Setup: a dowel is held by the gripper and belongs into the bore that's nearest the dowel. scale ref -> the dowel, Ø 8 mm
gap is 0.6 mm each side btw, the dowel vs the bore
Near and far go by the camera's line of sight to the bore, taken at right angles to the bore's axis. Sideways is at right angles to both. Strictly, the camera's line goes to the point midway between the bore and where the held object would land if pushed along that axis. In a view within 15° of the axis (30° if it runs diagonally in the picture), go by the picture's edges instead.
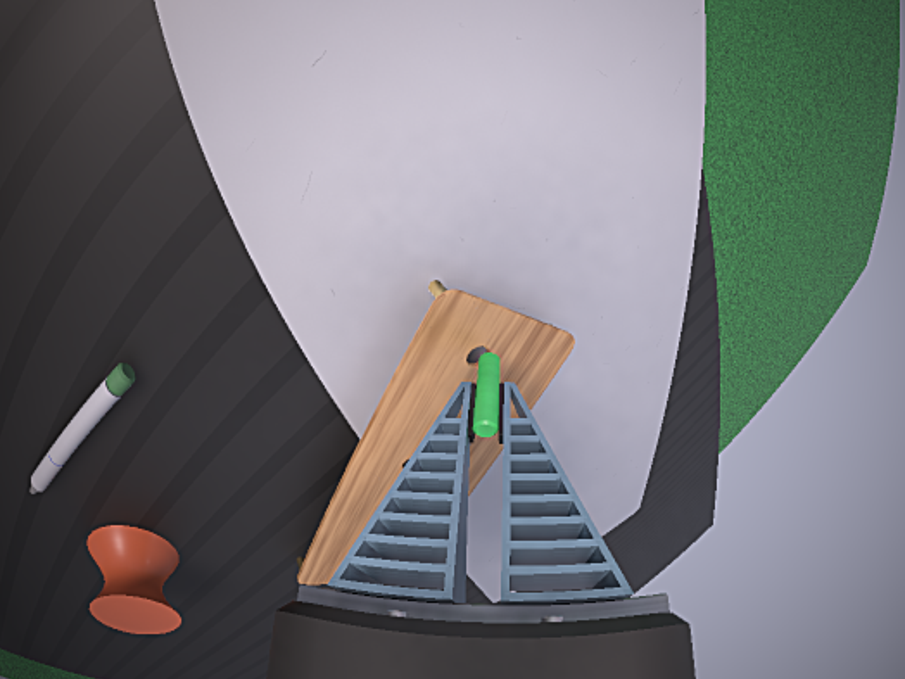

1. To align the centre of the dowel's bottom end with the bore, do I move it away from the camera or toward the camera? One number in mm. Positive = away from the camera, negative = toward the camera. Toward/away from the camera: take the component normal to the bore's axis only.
+1.0
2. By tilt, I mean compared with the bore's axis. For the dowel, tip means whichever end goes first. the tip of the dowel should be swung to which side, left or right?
left
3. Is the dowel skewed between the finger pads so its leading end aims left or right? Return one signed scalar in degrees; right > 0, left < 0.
0
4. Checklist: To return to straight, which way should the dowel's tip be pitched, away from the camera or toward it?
The tip should be pitched 17° toward the camera.
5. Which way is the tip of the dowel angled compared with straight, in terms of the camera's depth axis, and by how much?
Away from the camera, 17°
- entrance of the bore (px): x=478, y=357
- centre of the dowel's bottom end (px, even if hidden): x=489, y=359
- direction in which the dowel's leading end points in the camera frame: [0.00, -0.58, 0.81]
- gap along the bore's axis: 5.6 mm
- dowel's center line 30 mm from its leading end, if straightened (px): x=533, y=411
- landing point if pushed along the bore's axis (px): x=482, y=351
